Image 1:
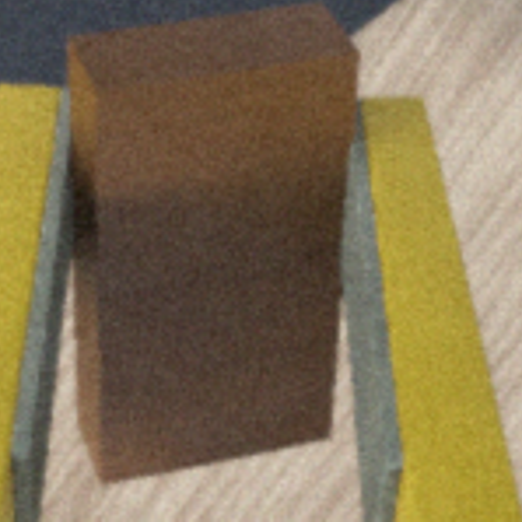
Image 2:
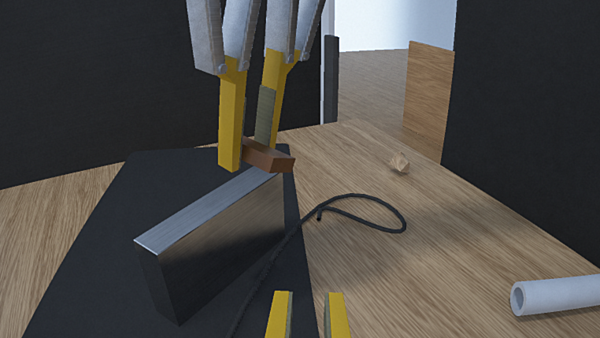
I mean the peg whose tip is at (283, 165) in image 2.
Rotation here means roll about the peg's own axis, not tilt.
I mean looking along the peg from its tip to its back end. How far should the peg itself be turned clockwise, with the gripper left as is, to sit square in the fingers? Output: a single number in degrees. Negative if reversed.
-18
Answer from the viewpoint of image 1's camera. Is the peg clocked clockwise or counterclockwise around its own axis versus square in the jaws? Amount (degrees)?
Counterclockwise, 18 deg
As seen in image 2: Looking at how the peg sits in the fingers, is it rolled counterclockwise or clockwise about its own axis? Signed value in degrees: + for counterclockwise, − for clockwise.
-18
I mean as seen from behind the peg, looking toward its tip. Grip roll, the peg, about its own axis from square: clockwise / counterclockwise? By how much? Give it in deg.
Counterclockwise, 18 deg
